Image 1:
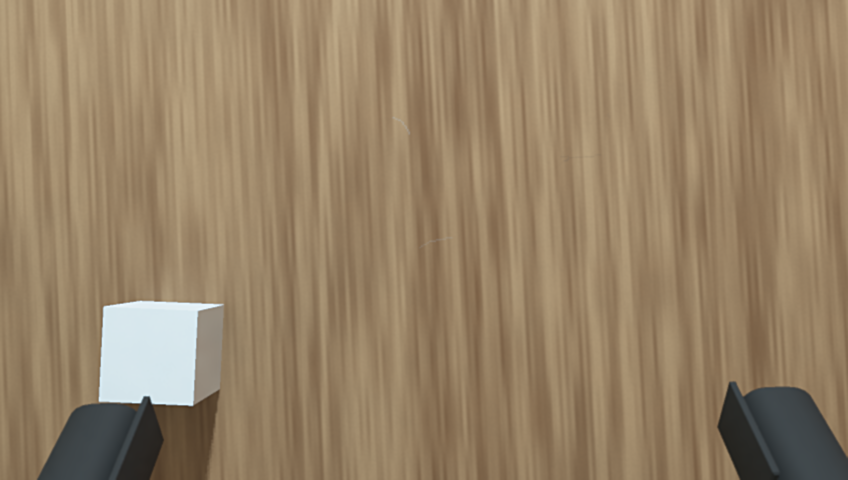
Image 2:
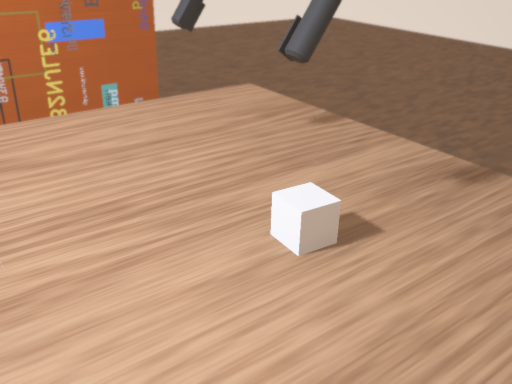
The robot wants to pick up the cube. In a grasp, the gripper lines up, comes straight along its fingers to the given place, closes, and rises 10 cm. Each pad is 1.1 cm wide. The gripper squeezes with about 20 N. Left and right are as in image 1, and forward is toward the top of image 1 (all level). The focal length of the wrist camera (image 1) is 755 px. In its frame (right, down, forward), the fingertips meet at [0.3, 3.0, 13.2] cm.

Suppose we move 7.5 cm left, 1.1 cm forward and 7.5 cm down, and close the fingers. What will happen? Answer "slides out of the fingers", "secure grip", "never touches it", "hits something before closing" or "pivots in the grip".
secure grip

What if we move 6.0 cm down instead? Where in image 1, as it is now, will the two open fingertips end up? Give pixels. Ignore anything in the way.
[241, 367] and [630, 358]
